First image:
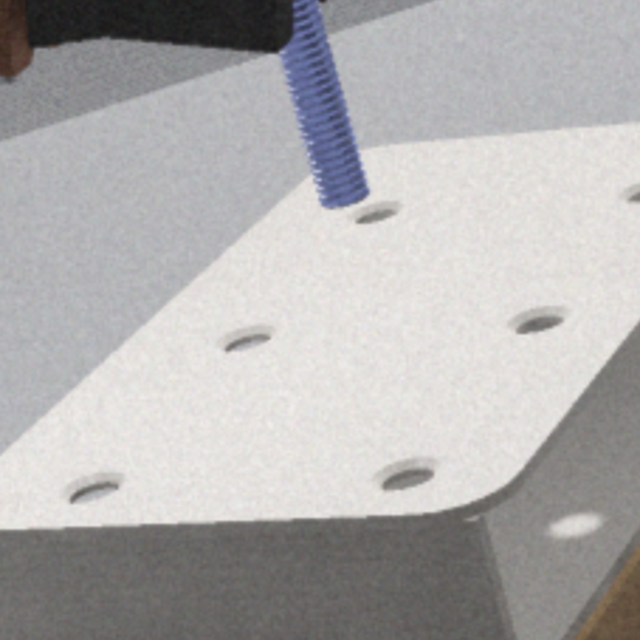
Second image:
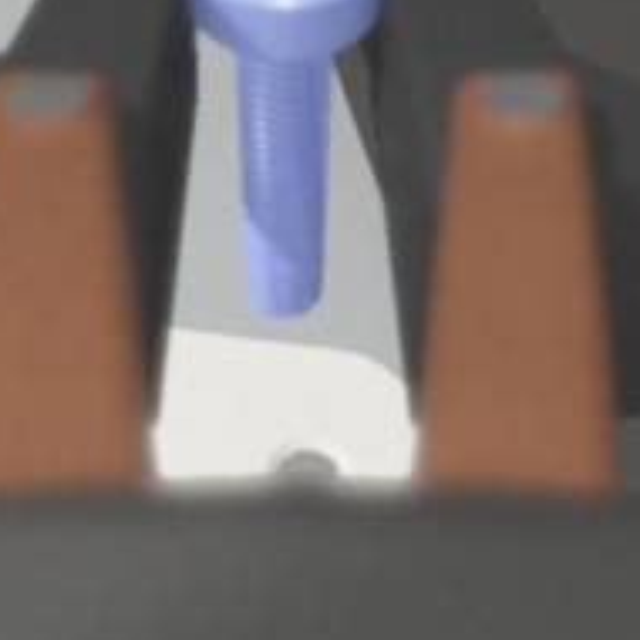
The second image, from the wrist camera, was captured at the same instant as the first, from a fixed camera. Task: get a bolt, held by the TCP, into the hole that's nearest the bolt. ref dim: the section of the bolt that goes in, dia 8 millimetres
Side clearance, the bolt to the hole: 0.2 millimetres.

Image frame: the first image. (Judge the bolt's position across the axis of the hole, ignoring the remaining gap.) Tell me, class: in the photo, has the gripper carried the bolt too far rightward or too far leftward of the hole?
It has carried it too far rightward.
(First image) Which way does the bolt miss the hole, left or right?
right
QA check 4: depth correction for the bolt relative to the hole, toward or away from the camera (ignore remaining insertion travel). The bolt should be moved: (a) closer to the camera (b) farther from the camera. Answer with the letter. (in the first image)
a
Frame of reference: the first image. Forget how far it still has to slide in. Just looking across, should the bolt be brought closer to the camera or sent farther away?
closer
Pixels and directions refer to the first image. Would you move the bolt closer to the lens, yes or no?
Yes
